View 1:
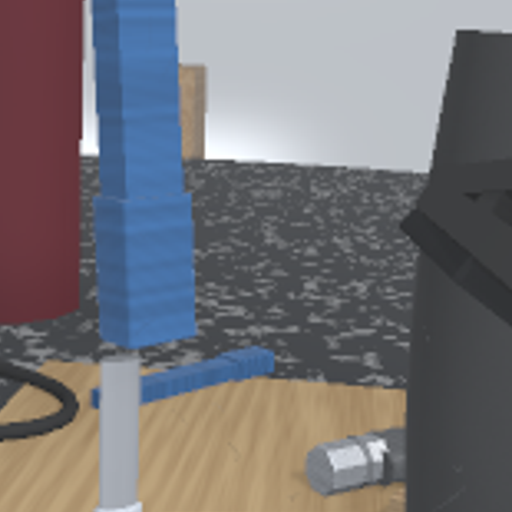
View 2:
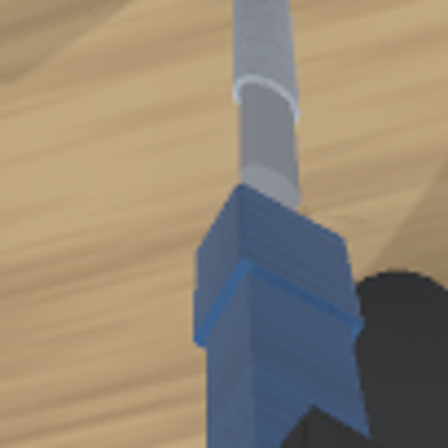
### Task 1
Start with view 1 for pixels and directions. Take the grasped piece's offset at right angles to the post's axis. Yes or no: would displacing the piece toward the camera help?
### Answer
No

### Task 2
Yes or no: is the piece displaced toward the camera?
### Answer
Yes

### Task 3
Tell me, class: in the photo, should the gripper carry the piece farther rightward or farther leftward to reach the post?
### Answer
It should carry it farther leftward.

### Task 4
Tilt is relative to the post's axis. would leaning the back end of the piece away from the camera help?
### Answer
no

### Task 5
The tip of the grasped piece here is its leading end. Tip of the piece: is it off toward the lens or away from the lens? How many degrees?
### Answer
Toward the lens, 3°

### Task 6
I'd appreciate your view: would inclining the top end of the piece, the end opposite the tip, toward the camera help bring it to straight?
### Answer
Yes

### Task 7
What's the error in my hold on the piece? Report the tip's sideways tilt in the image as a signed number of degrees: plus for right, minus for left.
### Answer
4°
